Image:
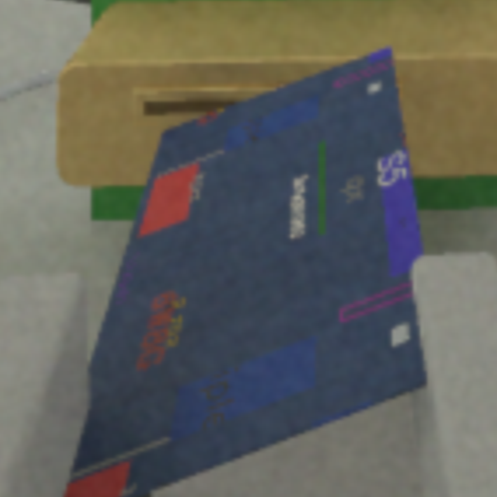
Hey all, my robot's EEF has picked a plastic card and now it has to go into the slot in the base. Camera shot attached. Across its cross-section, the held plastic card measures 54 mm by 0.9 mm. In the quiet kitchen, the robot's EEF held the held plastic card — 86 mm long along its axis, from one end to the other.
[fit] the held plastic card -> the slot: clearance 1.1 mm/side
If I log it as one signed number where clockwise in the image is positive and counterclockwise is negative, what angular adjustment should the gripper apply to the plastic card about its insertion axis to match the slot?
20°
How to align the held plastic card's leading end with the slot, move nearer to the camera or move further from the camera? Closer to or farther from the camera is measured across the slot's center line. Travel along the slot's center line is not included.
further
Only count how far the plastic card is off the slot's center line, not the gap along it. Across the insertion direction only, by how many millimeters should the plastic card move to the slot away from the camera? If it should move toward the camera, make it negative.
+6 mm
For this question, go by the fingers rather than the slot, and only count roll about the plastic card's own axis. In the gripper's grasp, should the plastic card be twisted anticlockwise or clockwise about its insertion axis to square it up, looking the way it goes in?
Clockwise
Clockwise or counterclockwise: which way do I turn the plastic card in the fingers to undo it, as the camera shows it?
clockwise
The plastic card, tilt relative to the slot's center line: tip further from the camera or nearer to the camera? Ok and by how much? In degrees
5 degrees nearer
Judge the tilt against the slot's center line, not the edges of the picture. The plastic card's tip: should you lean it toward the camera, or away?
away
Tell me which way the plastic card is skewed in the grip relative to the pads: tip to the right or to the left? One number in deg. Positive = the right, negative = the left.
+1
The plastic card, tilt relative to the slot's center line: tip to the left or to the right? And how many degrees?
1 degree left
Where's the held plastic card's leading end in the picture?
[278, 89]
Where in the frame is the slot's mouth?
[268, 105]
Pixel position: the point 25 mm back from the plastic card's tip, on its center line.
[271, 158]
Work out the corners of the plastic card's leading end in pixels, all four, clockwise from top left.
[168, 128], [384, 47], [386, 51], [170, 131]
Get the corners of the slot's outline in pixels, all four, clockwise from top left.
[143, 101], [391, 95], [391, 109], [143, 115]
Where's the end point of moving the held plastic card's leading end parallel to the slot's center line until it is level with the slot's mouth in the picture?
[279, 81]
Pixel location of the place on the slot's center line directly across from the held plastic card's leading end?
[267, 113]
